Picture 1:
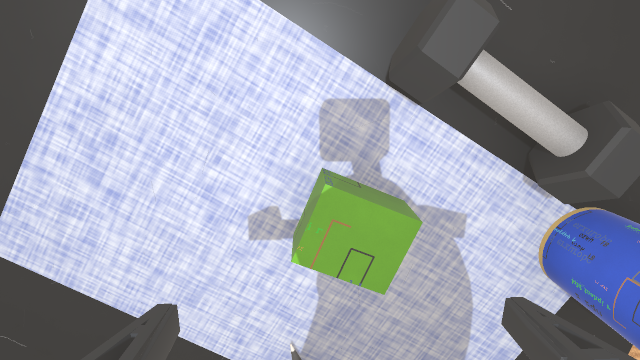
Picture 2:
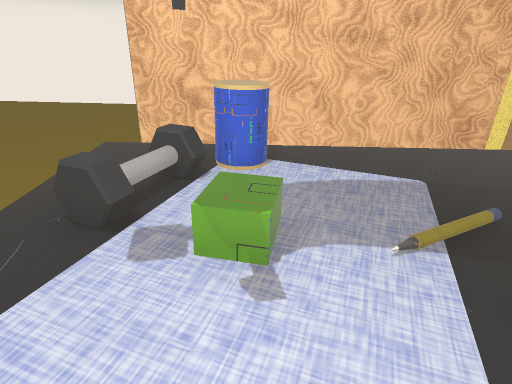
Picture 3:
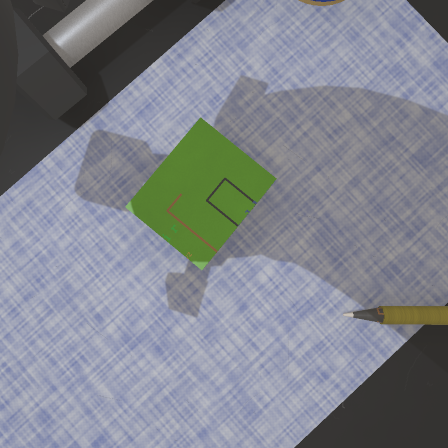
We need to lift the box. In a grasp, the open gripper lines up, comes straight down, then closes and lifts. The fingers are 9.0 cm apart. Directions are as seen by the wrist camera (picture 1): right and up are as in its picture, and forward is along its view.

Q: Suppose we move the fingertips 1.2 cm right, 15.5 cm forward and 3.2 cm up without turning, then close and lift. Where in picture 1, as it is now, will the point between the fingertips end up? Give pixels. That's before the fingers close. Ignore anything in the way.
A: [345, 186]

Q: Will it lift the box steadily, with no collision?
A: No

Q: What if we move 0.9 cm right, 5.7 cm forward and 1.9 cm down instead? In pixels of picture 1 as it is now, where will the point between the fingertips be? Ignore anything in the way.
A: [354, 306]

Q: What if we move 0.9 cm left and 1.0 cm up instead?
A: [313, 278]
